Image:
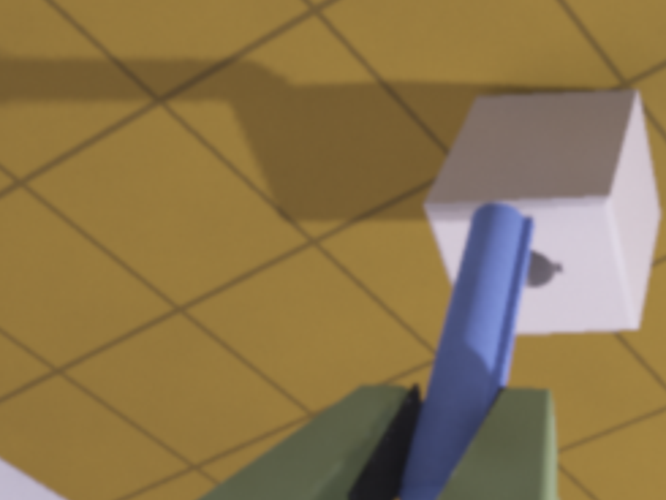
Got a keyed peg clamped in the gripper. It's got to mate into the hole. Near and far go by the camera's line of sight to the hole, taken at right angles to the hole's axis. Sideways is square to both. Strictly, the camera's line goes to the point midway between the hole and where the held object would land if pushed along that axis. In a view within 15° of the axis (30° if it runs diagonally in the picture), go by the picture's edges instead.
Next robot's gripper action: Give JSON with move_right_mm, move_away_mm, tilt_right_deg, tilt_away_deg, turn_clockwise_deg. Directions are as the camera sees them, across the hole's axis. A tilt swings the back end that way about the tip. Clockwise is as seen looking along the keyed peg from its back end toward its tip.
{"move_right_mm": 6.2, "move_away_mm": 10.9, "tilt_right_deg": -5, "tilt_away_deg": -1, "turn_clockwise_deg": -5}
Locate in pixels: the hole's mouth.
[529, 268]
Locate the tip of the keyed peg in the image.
[499, 220]
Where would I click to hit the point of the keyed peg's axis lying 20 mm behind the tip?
[474, 327]
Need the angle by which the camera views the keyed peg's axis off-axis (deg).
43
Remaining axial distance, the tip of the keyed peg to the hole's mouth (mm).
4.1 mm
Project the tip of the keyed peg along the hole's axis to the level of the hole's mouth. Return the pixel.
[506, 202]
